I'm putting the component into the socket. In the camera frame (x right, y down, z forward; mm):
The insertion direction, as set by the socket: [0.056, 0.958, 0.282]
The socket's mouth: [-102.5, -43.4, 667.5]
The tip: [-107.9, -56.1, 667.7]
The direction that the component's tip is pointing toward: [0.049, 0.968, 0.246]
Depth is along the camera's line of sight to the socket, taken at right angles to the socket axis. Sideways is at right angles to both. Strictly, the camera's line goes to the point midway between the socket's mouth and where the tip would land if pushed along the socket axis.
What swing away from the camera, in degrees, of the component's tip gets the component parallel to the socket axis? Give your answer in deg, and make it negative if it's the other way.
2
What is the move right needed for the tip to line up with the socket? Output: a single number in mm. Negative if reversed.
4.0
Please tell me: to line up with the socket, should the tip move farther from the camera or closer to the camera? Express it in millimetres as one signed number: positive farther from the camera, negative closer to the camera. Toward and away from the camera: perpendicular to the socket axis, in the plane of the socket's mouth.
-4.6
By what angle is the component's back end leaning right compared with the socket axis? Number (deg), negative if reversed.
1
